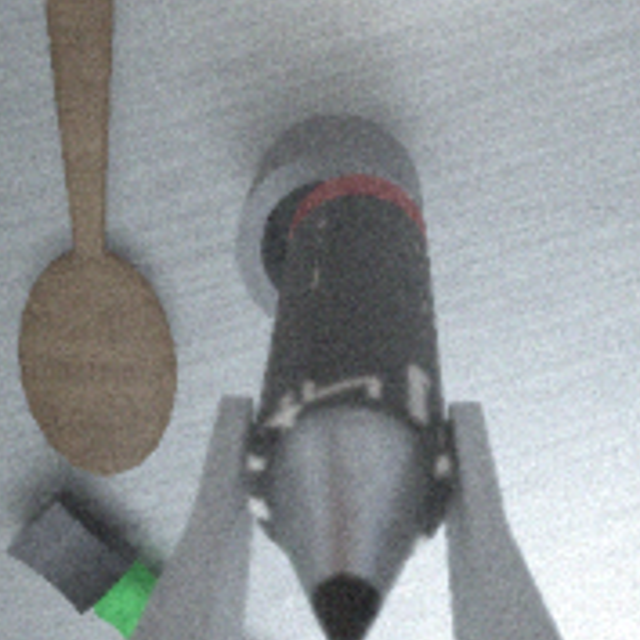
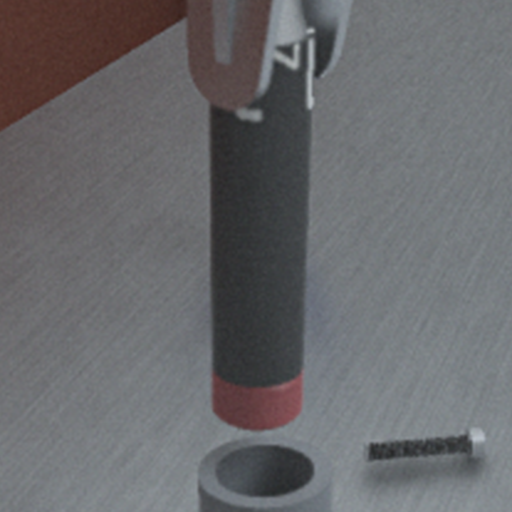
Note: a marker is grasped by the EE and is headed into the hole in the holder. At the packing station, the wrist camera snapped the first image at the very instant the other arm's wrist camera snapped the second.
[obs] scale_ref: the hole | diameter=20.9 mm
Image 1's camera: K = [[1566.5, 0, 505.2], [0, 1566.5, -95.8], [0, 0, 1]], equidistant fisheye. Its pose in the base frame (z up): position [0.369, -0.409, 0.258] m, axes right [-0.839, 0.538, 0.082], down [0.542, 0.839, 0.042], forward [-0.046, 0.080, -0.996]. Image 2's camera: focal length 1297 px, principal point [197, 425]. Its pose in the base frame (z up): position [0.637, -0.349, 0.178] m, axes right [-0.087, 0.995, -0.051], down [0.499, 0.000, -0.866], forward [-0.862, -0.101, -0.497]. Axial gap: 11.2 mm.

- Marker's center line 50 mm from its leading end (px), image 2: [259, 181]
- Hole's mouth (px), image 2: [264, 470]
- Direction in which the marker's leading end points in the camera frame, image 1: [-0.08, -0.09, 0.99]
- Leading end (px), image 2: [256, 409]
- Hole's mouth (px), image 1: [331, 248]
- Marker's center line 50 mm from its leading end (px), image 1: [353, 374]
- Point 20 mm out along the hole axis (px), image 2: [262, 385]
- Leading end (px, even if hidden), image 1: [358, 237]

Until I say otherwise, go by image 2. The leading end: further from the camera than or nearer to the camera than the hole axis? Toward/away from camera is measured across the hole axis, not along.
Further
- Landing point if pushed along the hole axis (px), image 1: [359, 218]
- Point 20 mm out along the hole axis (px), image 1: [327, 287]

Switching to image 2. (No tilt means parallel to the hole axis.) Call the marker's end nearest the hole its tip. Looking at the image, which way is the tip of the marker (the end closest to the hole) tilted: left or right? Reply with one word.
left

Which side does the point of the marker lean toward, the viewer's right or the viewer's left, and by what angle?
The viewer's left, 2°

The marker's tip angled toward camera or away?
away

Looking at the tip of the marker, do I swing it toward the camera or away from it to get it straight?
Toward
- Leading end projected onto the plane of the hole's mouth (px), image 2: [258, 455]

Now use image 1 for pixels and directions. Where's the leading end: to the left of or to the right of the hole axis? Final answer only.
Right

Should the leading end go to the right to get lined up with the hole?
No
